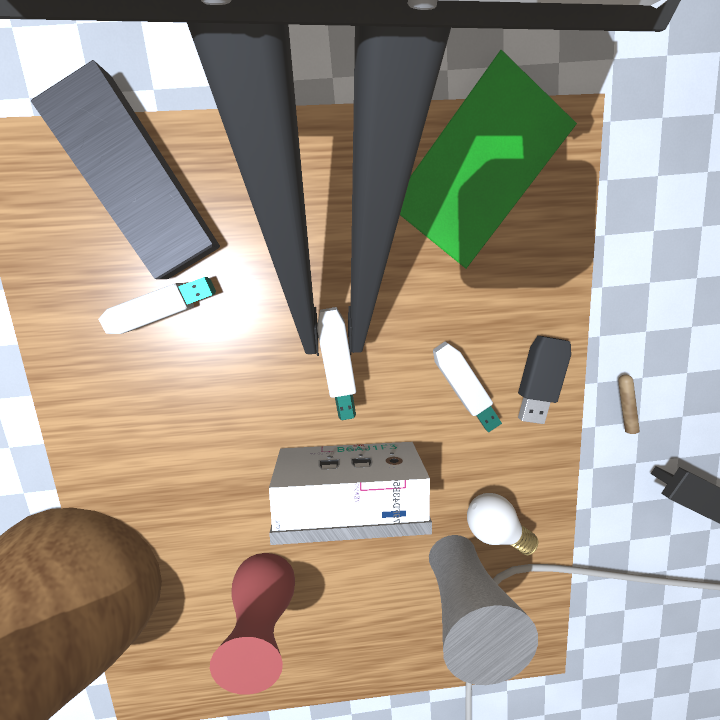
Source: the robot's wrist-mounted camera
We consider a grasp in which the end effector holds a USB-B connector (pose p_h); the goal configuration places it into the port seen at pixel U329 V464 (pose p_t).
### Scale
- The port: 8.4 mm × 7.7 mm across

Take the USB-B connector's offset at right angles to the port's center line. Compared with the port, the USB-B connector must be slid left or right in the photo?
Left
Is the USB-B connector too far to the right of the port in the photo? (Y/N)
Y
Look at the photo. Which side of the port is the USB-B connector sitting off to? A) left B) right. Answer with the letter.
B
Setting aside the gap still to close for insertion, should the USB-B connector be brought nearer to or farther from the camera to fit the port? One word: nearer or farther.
nearer
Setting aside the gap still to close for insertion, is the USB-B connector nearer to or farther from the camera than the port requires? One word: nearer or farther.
farther
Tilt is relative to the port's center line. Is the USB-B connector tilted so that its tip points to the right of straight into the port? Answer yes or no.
yes
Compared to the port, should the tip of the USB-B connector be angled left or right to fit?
Left.
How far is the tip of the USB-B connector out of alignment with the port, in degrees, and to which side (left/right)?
8 degrees, right
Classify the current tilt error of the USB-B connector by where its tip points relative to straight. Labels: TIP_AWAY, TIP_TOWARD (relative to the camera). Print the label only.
TIP_AWAY
